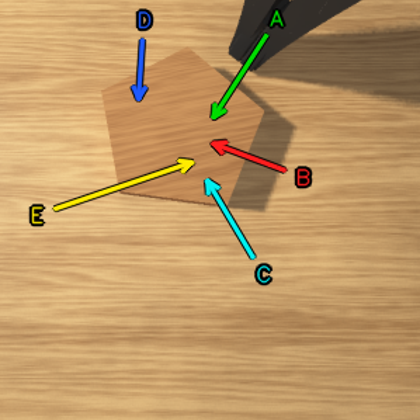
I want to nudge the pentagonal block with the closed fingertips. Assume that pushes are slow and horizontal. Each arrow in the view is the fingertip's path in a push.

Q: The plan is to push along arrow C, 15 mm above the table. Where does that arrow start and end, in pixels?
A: From (252, 257) to (207, 181)

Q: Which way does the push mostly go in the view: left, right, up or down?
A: up

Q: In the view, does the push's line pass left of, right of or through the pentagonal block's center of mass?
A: Through it

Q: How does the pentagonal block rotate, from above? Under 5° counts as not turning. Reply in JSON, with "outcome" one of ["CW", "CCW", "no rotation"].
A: {"outcome": "no rotation"}
